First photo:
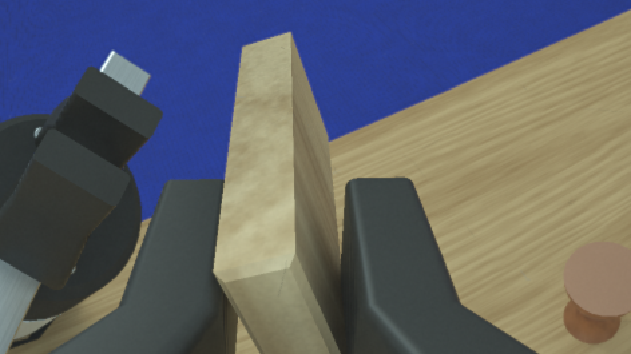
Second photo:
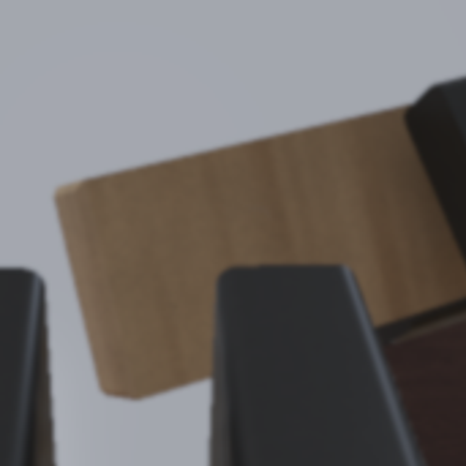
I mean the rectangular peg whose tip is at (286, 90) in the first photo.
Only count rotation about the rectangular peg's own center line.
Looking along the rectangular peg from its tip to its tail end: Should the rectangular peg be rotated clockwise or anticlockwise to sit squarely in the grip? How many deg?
Anticlockwise, 18°

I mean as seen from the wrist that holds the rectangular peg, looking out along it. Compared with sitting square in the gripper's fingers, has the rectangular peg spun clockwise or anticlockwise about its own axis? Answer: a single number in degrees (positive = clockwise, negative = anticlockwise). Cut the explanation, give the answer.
-18

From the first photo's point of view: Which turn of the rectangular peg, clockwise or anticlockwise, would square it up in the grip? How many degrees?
Clockwise, 18°
